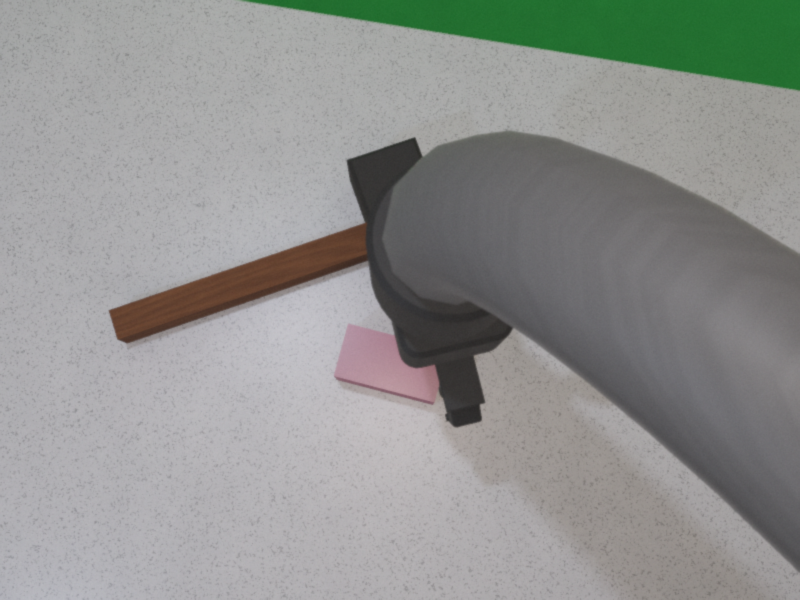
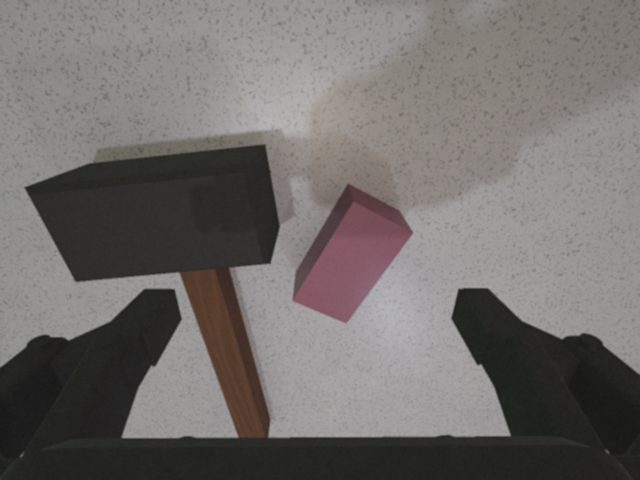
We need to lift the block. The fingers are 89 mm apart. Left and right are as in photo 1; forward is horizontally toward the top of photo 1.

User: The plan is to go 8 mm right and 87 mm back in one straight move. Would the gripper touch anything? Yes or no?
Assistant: No
